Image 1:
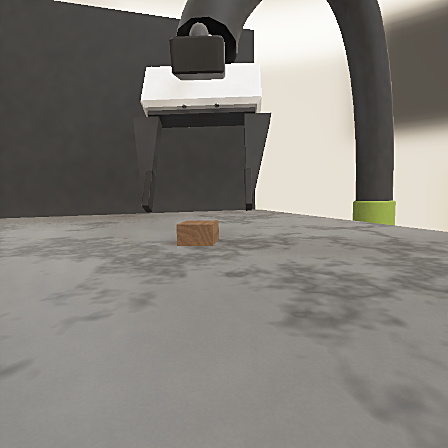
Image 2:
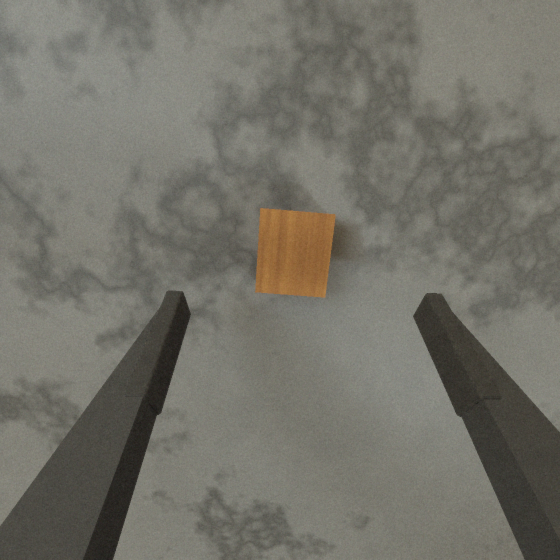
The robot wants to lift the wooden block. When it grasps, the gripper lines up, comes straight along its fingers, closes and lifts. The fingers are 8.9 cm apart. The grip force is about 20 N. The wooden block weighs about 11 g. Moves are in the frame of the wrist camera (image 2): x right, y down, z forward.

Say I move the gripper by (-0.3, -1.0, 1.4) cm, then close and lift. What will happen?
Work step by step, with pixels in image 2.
Open fingertips: (192, 278) and (395, 280)
Their height above the table: 1.3 cm
Way in: clear.
The fingers overlap it by 0.7 cm from their tips.
Width at the pads: 2.9 cm
Once gripped, the pads press on it head-on.
Weight: about 11 g
Center of mass: (292, 251)
The pads can hold that.
Answer: It's held firmly, and lifts cleanly.

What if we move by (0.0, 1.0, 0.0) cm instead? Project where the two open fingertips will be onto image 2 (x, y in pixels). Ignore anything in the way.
(187, 328) and (418, 330)

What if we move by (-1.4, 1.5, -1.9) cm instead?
(122, 355) and (406, 357)
